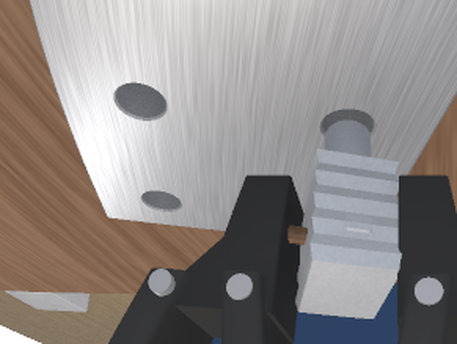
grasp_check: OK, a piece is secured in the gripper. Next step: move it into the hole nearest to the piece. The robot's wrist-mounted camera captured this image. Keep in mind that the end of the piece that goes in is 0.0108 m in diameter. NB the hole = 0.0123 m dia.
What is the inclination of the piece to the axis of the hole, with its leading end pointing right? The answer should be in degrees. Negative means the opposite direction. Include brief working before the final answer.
Leading end at (347,136)
30 mm back along its center line: (346,243)
If it were straight, that would be at (349,255)
The difference has a component of 2.9 px left
At about 5.04 px/mm, that's 2.9 / 5.04 = 0.6 mm
Its back end leans asin(0.6 / 30) = 1° that way, so its leading end points right
Answer: +1
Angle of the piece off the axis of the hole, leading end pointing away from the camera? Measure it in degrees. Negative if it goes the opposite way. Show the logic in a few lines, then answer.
If it were straight, the piece would be seen about 53° from end-on
It's seen about 43° from end-on
Its back end leans 53 - 43 = 10° towards the camera, so its leading end points away from the camera
Answer: +10
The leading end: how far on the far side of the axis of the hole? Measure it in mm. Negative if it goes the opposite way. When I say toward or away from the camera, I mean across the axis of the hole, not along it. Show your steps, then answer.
Leading end at (347,136), hole at (348,127)
Gap along the axis ≈ 1.5 mm
Pushed straight in, it lands at (347,131)
Its miss has a component of 3.9 px away from the camera
Scale that way ≈ 2.6 px/mm
Offset = 3.9 / 2.6 = 1.5 mm
Answer: +1.5
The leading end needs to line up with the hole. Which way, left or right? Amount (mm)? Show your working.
Leading end at (347,136), hole at (348,127)
Gap along the axis ≈ 1.5 mm
Pushed straight in, it lands at (347,131)
Its miss has a component of 0.3 px left
Scale that way ≈ 4.25 px/mm
Offset = 0.3 / 4.25 = 0.1 mm
Answer: right, 0.1 mm
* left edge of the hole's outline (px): (322,127)
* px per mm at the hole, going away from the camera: 2.6
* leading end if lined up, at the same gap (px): (348,132)
